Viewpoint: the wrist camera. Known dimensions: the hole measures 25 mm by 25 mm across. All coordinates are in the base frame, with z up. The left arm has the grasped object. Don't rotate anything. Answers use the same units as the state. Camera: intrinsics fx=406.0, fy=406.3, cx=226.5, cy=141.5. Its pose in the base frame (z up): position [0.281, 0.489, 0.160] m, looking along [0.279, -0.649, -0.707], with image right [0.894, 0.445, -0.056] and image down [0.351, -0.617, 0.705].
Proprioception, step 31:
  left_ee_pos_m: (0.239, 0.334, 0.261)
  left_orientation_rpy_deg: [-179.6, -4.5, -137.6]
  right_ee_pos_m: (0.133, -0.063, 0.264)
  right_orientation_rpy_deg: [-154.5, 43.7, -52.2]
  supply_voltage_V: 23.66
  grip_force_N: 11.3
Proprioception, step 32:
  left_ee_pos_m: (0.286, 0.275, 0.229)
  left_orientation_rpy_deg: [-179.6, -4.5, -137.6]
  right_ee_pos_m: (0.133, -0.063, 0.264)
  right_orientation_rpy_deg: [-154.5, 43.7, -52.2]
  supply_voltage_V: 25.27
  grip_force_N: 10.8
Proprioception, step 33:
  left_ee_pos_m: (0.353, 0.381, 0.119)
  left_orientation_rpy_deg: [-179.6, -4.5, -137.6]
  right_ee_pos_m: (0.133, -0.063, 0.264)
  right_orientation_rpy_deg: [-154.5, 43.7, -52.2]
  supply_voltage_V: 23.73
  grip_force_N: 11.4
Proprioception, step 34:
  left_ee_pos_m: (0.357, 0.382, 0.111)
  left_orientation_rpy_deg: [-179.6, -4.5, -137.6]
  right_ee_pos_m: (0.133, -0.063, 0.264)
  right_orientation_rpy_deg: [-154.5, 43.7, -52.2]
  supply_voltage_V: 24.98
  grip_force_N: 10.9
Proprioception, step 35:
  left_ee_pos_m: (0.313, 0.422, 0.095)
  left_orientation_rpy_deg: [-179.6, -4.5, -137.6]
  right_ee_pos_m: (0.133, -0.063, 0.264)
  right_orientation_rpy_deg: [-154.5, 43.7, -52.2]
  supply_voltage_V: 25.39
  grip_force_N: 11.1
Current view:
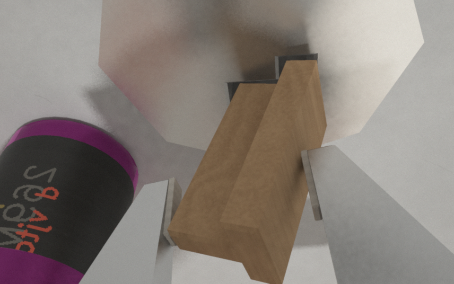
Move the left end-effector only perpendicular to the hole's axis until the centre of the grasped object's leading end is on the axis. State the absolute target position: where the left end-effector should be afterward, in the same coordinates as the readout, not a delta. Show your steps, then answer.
Now at (0.313, 0.422, 0.095)
Move by (0.000, -0.006, 0.000)
x: 0.313 + 0.000 = 0.313
y: 0.422 - 0.006 = 0.416
z: 0.095 + 0.000 = 0.095
Answer: (0.313, 0.416, 0.095)

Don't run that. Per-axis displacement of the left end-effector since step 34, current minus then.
(-0.044, 0.040, -0.016)

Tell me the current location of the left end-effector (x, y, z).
(0.313, 0.422, 0.095)
